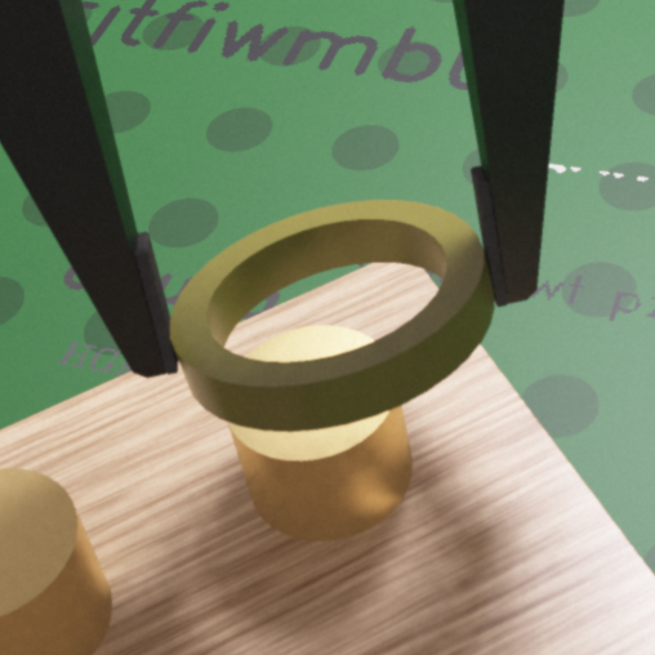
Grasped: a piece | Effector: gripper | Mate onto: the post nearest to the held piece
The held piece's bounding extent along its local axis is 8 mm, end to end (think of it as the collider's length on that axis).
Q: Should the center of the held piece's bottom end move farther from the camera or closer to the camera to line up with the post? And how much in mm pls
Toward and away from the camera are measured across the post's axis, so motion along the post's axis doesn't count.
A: 2.2 mm closer
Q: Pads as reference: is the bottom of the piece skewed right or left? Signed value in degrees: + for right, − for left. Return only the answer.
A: 4.1
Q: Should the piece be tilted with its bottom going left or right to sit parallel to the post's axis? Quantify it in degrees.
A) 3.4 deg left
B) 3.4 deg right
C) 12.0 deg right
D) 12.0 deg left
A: A
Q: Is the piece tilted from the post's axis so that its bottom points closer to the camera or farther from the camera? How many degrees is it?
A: 14.3 deg closer
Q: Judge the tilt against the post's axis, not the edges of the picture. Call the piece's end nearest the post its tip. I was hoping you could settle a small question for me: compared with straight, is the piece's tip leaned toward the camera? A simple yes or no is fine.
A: Yes
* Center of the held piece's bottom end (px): (340, 331)
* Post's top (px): (310, 390)
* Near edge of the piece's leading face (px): (361, 422)
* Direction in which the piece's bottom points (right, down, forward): [0.19, 0.84, 0.50]
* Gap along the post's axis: 8.0 mm
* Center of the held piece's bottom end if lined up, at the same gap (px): (301, 353)
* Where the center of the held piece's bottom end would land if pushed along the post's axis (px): (348, 368)
